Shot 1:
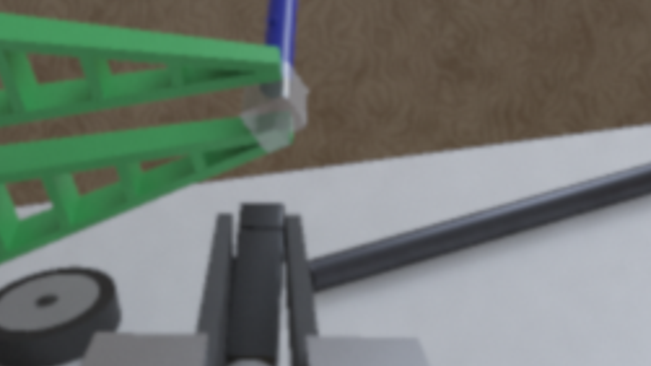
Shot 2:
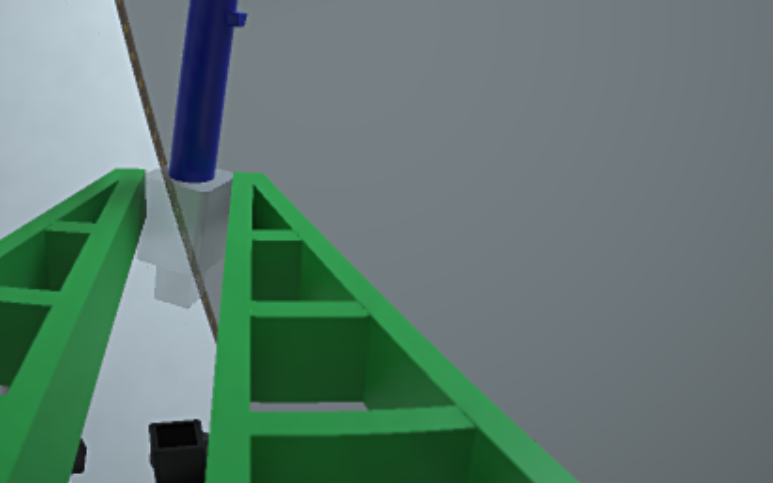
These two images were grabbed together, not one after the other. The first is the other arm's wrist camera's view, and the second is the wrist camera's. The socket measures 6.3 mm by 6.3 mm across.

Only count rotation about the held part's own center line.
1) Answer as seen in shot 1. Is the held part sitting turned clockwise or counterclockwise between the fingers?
Counterclockwise
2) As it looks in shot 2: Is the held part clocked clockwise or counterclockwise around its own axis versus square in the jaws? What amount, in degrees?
Clockwise, 21°
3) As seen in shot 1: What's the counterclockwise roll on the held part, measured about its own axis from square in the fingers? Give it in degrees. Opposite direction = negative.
21
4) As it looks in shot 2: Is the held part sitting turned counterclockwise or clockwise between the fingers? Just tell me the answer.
Clockwise
